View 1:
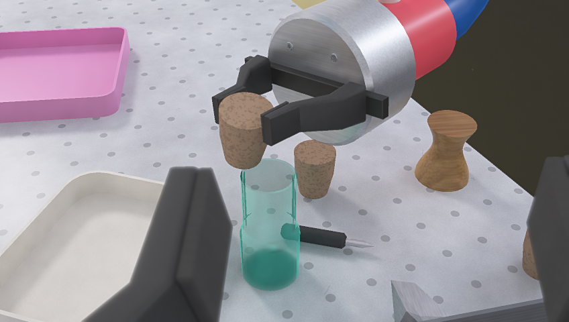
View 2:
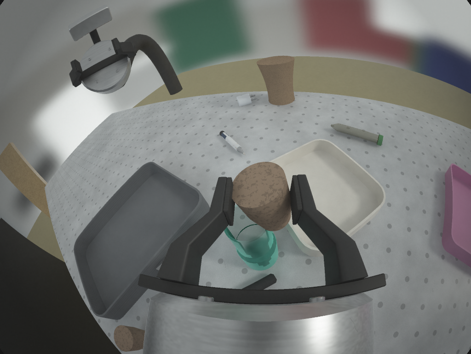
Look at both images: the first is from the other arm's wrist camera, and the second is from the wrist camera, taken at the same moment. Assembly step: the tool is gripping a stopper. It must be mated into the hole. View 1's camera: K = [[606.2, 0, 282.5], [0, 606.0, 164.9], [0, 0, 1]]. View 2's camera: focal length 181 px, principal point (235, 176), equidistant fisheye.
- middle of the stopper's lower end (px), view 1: (243, 155)
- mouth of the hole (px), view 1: (268, 175)
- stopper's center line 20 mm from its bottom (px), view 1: (245, 130)
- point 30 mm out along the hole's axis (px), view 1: (268, 130)
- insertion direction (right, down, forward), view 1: [0.00, 0.79, 0.61]
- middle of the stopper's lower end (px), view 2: (274, 216)
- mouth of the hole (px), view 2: (245, 221)
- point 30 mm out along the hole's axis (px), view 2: (233, 196)
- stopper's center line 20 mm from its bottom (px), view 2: (265, 199)
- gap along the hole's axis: 3 mm
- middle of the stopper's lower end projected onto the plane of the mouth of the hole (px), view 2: (275, 218)
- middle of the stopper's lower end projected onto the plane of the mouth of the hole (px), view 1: (243, 160)
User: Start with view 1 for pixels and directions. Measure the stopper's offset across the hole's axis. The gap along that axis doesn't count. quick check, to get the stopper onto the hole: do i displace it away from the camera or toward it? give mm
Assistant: toward the camera, 15 mm
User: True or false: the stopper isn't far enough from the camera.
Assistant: False
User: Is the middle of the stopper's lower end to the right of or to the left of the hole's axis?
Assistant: left
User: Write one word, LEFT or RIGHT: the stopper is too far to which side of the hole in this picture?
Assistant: LEFT
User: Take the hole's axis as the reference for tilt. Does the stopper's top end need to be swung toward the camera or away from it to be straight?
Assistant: The top end needs to be swung away from the camera.
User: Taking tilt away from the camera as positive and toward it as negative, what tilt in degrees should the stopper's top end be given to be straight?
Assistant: +9°
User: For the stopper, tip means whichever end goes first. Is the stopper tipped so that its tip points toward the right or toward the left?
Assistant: Its tip points toward the left.
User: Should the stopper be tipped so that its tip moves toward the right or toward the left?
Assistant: Its tip should move toward the right.
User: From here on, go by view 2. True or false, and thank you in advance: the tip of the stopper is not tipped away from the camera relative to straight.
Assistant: True
